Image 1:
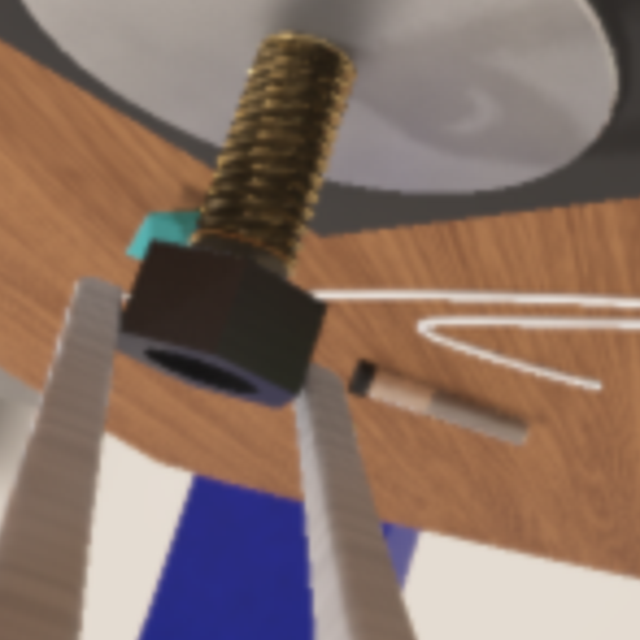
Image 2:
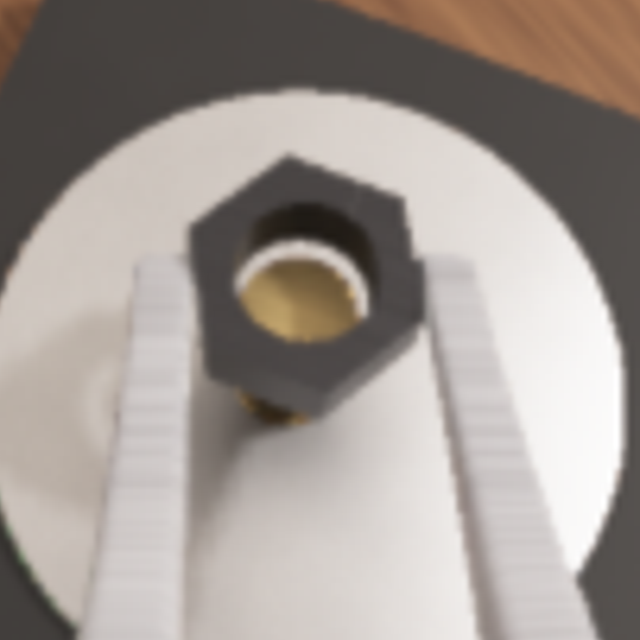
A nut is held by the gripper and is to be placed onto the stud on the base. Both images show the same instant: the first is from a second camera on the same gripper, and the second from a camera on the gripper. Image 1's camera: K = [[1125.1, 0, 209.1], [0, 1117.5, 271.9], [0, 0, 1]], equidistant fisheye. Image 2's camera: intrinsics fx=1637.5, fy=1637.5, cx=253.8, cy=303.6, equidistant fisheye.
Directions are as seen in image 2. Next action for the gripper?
Tilt the nut's back end 2.1° towards the camera, pivoting on its leading end. Then push it straight on.
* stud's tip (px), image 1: [240, 260]
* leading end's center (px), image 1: [233, 282]
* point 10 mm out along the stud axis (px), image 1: [218, 325]
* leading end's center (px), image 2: [300, 306]
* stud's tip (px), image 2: [298, 313]
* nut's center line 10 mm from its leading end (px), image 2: [305, 280]
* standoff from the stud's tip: 3.4 mm
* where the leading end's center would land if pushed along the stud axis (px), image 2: [298, 313]
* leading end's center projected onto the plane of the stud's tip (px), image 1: [240, 260]
